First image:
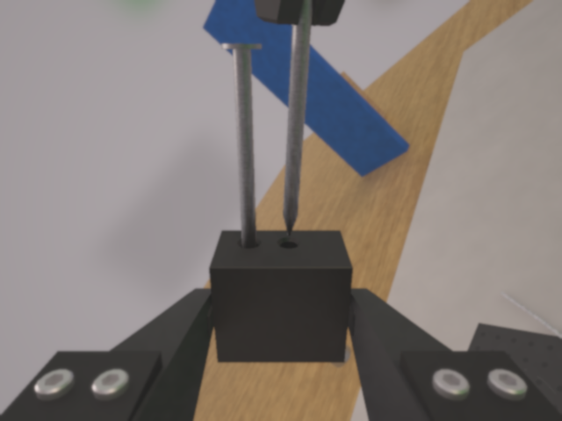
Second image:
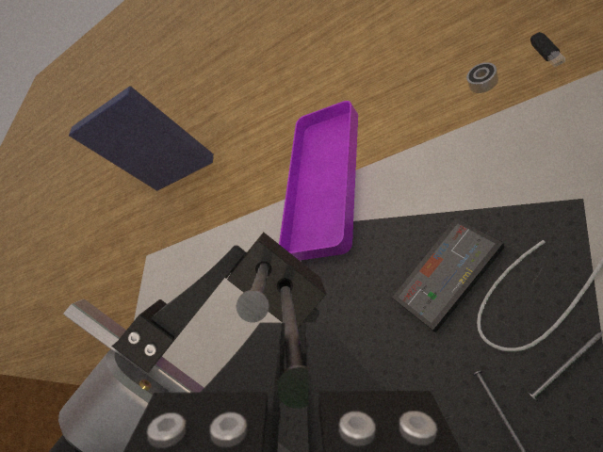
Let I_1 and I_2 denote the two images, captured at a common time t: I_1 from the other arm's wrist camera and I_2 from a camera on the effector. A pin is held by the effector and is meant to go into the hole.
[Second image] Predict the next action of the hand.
Swing the pin's back end 2° left, pivoting on its tip. Then slide it straight in.
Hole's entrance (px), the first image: x=288, y=242
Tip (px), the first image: x=289, y=235
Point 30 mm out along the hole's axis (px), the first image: x=290, y=137
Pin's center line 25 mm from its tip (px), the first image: x=294, y=148
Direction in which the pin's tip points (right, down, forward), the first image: [-0.05, 0.92, 0.39]
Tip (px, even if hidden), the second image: x=285, y=287
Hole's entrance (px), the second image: x=284, y=285
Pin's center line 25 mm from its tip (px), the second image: x=287, y=306
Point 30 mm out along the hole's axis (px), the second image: x=284, y=308
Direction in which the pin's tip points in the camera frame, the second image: [-0.08, -0.12, 0.99]
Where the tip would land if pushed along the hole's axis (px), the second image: x=285, y=285
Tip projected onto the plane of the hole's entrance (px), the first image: x=288, y=242
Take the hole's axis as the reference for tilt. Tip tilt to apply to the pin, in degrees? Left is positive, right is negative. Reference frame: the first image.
-3°
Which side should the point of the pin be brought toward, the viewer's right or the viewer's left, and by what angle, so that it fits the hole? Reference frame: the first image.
The viewer's right, 3°
